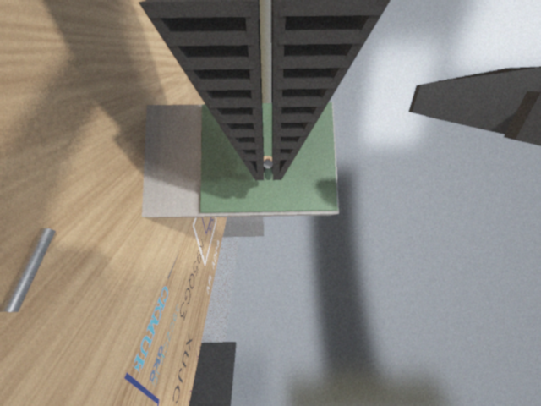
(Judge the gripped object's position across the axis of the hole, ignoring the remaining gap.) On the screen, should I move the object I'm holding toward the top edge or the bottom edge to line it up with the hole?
top
